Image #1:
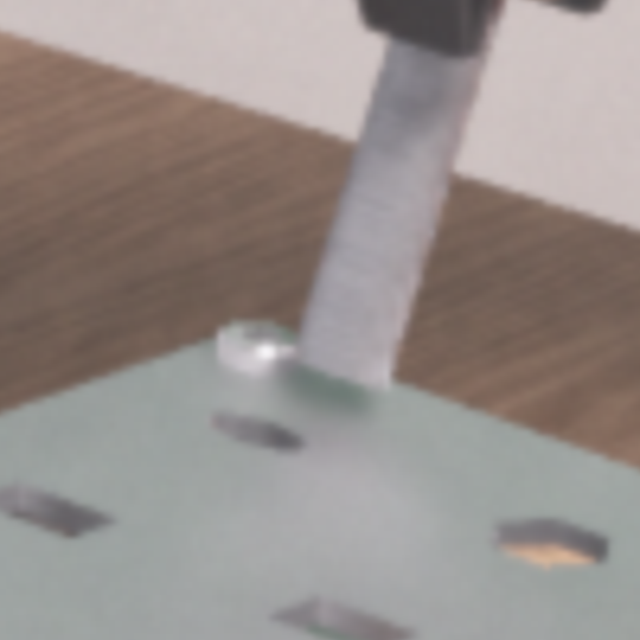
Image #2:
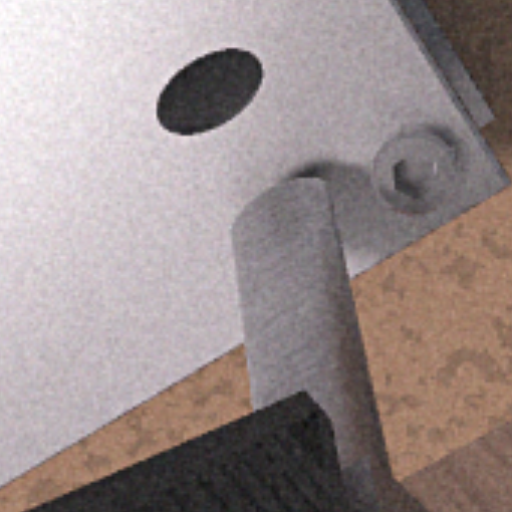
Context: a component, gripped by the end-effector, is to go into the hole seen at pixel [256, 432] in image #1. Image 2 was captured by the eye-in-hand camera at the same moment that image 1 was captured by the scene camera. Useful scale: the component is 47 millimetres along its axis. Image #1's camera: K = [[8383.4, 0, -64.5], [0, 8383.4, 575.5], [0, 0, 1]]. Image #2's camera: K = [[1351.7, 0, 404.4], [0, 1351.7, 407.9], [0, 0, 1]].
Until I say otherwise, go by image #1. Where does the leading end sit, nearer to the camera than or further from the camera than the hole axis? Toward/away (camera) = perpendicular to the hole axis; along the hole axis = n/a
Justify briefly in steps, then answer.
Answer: Image #1: leading end at (338, 372), hole at (256, 432)
Image #2: leading end at (280, 213), hole at (209, 92)
Let g be the gap along the axis, d the offset away from image #1's camera, and s the offset to the right in image #1
s ≈ 5.8 mm
In image #1 it looks 5.4 mm out along the axis: 0.94 g + 0.35 d = 5.4
In image #2 it looks 7.9 mm across the axis (right is positive): 1.0 d - 0.01 s = 7.9
Solving: g = 2.8 mm, d = 8.0 mm
Answer: Further

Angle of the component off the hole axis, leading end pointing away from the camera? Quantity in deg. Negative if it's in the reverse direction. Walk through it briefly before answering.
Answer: If it were straight, the component would be seen about 70° from end-on
It's seen about 84° from end-on
Its tail end leans 84 - 70 = 14° further from the camera, so its leading end points nearer to the camera
Answer: -14

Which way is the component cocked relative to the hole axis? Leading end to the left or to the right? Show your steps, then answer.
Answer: Leading end at (338, 372)
20 mm back along its center line: (413, 129)
If it were straight, that would be at (367, 132)
The difference has a component of 45.5 px to the right
At about 12.85 px/mm, that's 45.5 / 12.85 = 3.5 mm
Its tail end leans asin(3.5 / 20) = 10° that way, so its leading end points to the left
Answer: Left

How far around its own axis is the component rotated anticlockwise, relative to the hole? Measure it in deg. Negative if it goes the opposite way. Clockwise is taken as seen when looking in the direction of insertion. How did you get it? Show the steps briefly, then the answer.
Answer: Across its leading end, its midline runs from (294, 356) to (383, 389)
Matched to the hole, that would run from (295, 356) to (382, 389)
So it's rolled about 2° anticlockwise
Answer: 2
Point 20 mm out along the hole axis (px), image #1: (284, 190)
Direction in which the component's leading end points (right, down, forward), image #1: [-0.29, 0.95, 0.14]
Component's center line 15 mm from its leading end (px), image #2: (302, 345)
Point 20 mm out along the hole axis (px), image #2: (175, 189)
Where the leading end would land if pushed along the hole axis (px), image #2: (282, 200)
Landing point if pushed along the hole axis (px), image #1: (334, 405)

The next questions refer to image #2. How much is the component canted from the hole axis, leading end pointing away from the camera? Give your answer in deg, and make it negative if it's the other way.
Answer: -12

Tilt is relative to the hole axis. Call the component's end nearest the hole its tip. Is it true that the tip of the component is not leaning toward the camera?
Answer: No
